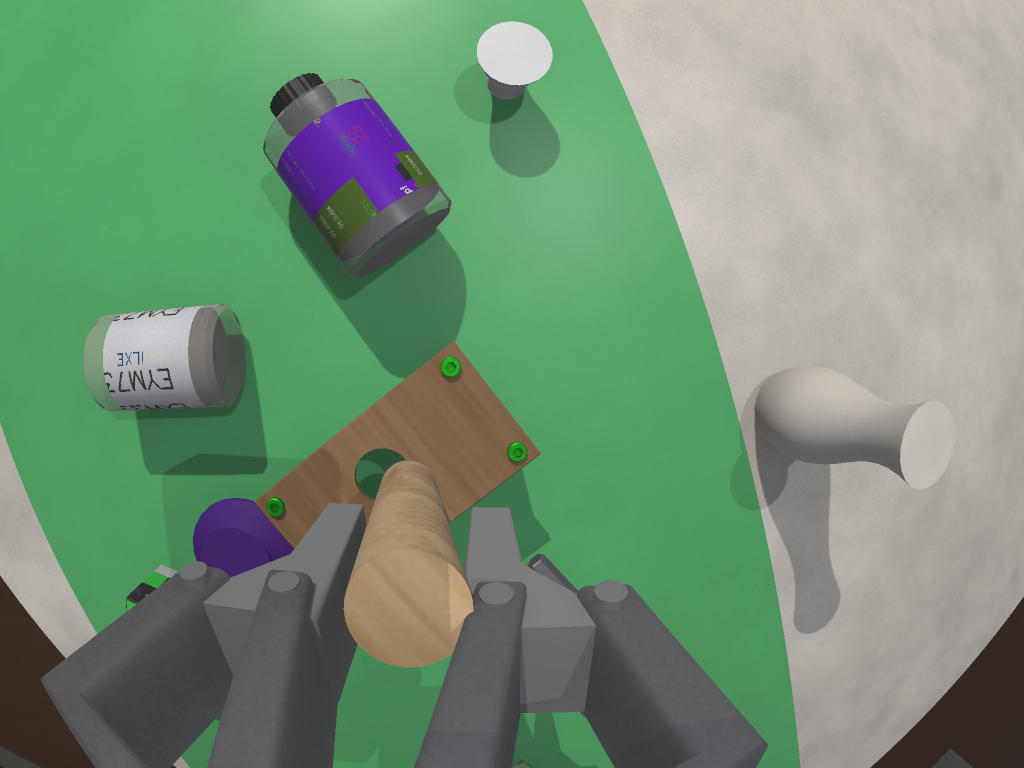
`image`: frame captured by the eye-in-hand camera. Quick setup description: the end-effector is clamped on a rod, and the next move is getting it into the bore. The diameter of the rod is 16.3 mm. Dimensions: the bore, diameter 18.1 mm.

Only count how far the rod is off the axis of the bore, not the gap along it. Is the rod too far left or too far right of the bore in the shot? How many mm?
Right, 8.3 mm
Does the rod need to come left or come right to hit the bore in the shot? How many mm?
Left, 8.3 mm
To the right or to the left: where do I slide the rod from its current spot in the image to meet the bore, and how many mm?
To the left, 8.3 mm
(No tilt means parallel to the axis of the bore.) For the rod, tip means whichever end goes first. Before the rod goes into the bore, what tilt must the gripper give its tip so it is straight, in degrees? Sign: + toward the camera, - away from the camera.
+8°
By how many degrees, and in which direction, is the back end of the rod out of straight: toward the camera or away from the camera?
8°, toward the camera
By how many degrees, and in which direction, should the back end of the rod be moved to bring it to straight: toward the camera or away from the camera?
8°, away from the camera
